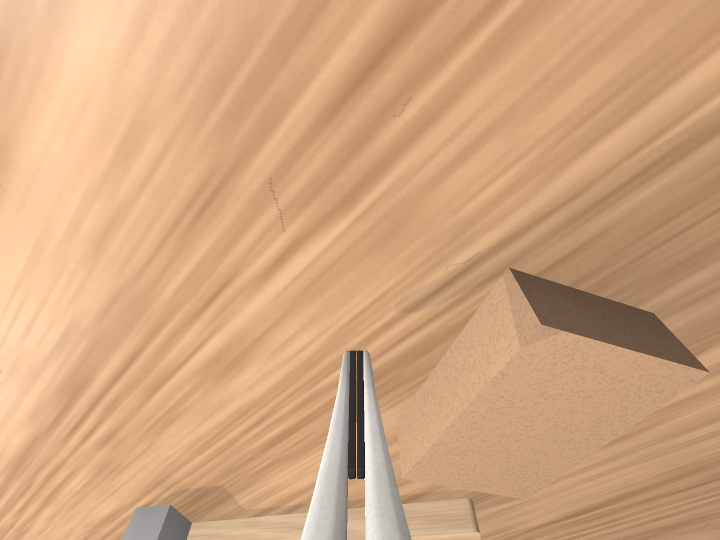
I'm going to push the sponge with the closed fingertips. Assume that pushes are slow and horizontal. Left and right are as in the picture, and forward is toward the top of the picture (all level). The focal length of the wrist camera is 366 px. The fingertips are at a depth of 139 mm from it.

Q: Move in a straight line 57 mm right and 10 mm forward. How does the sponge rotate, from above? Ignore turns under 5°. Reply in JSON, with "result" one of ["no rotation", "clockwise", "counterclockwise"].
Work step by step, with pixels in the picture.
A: The push goes from [356, 354] to [513, 336].
In the picture, it goes mostly right.
The center of mass is at [519, 401]. Projected to the push's height, it's at [516, 395].
The push's line passes above the center of mass.
Pushing right, above the center of mass, turns it clockwise.
Answer: {"result": "clockwise"}
